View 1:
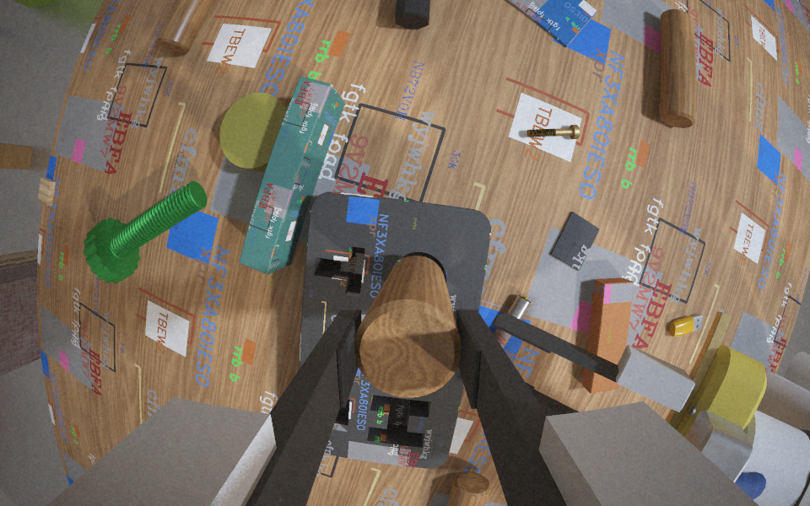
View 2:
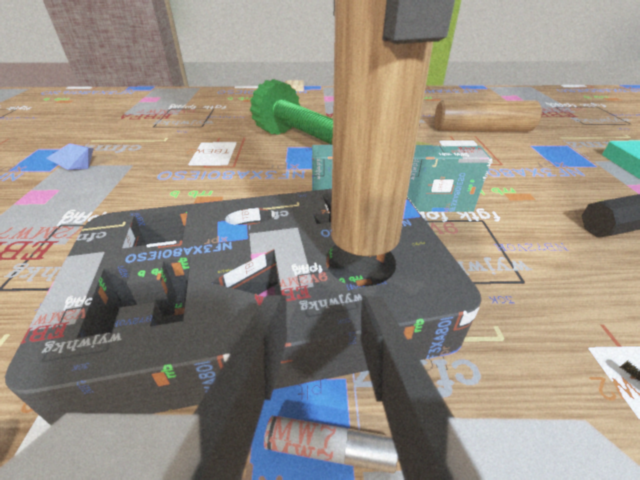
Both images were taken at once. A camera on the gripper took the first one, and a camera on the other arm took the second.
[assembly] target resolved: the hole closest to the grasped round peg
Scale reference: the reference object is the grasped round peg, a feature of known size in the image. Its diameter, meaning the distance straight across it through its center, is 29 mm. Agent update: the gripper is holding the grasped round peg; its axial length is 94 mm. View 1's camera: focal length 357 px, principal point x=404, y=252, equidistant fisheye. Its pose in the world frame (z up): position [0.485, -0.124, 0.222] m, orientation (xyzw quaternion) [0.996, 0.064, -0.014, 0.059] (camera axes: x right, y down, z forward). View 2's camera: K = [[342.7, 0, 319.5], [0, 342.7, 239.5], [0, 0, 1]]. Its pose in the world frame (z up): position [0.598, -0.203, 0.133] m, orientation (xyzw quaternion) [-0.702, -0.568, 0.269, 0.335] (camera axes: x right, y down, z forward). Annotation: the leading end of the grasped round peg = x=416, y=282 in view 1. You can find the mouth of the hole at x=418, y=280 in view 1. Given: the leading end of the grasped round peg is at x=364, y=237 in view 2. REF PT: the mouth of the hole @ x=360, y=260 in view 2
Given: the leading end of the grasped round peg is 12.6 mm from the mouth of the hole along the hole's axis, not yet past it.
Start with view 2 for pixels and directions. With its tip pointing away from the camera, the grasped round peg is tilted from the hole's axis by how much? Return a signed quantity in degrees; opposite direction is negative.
-1.2
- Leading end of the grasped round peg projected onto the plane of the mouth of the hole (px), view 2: x=362, y=259
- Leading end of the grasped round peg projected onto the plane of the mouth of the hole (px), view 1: x=416, y=278

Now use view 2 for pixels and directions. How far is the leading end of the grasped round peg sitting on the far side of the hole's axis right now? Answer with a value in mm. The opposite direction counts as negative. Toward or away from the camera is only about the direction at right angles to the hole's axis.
+1.1

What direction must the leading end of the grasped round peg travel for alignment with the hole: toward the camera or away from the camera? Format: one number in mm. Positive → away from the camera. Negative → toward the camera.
-1.1
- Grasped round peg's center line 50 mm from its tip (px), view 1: x=413, y=308

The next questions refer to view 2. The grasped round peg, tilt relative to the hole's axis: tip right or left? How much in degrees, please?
Right, 0.8°

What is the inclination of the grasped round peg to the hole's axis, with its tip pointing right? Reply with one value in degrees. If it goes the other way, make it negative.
+0.8
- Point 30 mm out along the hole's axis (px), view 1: x=418, y=292
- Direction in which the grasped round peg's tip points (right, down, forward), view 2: [0.01, 0.79, 0.61]
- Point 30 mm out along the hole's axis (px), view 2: x=366, y=204
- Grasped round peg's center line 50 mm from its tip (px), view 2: x=375, y=120

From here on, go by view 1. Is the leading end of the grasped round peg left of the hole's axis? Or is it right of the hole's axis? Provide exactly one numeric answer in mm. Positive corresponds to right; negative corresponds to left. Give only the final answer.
-0.7

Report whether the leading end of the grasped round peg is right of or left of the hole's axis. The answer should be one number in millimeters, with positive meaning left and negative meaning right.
+0.7
